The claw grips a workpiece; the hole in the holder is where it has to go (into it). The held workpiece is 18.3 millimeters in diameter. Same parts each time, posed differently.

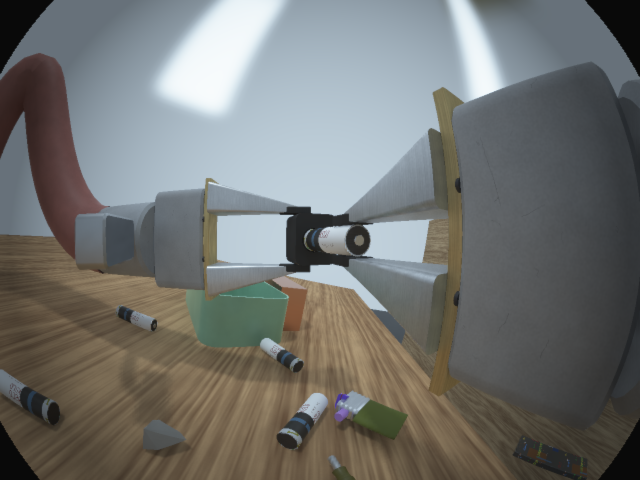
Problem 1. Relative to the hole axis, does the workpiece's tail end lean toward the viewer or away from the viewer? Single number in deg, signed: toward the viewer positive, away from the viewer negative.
0

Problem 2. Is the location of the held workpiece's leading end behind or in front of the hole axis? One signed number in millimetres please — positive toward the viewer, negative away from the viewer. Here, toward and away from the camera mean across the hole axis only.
0.0

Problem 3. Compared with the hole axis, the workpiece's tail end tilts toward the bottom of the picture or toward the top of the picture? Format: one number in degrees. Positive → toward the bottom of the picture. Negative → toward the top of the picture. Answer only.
0

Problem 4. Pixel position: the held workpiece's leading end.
(314, 240)

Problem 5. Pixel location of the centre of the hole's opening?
(313, 240)

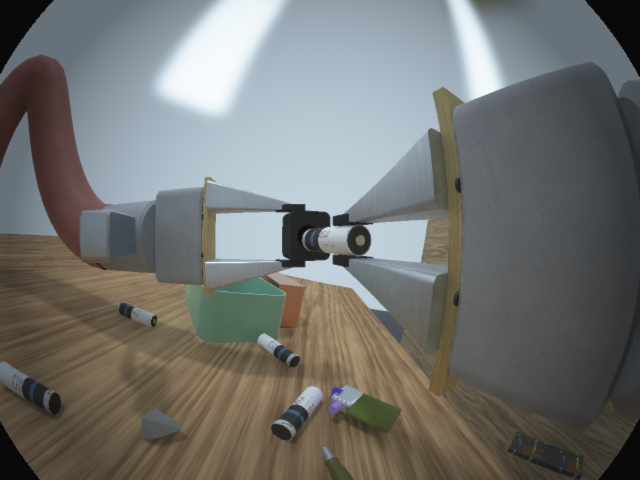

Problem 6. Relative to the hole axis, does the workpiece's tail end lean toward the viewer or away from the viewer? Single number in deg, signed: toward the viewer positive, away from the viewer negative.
-2

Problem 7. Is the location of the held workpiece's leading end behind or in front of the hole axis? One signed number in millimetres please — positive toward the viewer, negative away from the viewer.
-0.2

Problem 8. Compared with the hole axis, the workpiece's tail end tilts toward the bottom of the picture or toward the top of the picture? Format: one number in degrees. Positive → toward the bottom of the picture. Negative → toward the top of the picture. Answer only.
0

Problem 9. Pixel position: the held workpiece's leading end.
(312, 240)

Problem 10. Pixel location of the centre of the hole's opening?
(308, 236)

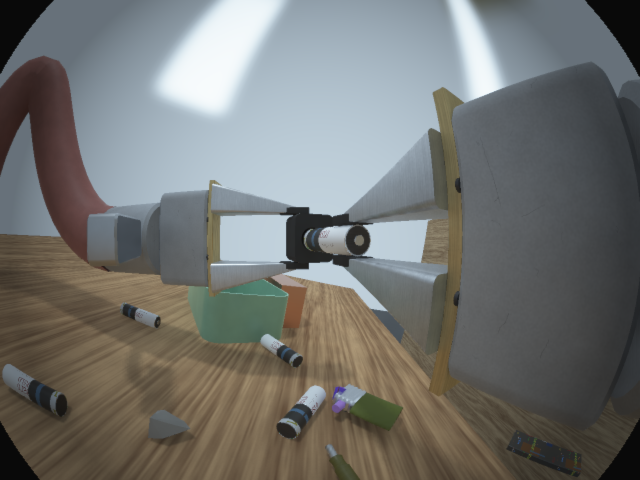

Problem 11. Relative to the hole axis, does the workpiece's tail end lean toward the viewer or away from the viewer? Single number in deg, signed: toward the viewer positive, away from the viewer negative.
0

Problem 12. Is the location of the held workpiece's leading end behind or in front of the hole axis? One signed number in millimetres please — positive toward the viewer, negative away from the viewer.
2.8

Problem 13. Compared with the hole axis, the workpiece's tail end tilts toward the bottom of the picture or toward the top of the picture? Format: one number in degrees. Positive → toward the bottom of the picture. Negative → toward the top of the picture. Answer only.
0

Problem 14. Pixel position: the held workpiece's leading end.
(314, 240)

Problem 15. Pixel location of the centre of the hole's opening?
(312, 238)
